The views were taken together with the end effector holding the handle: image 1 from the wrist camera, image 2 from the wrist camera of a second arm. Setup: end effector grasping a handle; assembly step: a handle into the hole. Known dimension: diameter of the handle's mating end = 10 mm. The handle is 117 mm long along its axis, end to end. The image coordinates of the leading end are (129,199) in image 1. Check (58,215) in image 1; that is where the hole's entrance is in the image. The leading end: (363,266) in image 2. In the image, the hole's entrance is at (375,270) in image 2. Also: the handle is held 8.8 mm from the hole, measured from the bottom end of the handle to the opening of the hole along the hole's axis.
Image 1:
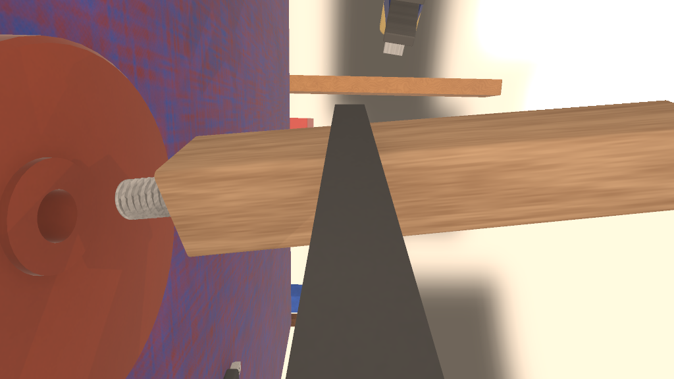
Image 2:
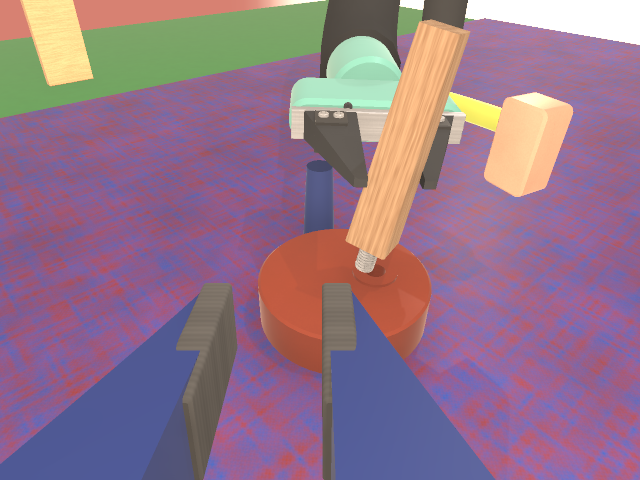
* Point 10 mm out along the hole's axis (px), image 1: (107,216)
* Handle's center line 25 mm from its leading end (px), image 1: (228,190)
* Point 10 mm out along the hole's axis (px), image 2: (376,255)
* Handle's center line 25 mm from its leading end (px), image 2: (377,227)
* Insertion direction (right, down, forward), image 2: [-0.02, 0.82, 0.58]
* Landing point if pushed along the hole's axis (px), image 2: (362,279)
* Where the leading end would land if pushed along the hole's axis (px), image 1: (91,199)
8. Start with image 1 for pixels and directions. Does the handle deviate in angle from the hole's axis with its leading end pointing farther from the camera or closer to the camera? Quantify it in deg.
10° farther
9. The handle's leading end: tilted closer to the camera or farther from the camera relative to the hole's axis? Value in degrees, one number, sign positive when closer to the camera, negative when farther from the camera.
-10
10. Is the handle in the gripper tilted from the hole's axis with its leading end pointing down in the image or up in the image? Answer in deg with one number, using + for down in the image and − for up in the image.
5
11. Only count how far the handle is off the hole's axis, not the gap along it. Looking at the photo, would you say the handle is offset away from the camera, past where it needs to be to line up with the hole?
Yes
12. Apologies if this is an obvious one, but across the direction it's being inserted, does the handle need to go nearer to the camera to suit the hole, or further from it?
nearer
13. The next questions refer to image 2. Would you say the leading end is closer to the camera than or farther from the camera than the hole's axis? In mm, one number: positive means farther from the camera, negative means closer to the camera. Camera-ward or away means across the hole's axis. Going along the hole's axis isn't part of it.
-9.1
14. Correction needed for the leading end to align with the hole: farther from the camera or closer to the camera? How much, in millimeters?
9.1 mm farther
